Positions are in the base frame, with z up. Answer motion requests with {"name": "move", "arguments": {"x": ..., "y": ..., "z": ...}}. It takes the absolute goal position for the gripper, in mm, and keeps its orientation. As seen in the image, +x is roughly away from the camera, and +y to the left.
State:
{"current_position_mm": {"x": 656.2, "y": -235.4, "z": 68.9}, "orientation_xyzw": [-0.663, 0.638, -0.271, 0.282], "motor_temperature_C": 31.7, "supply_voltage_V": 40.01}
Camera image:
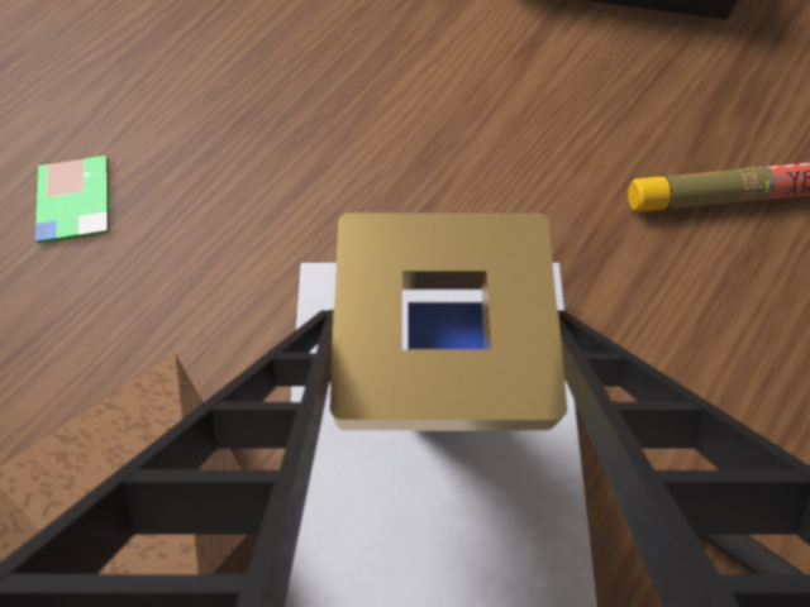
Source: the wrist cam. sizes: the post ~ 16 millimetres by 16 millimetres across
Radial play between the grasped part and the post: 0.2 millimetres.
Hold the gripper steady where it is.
{"name": "move", "arguments": {"x": 656.2, "y": -235.4, "z": 68.9}}
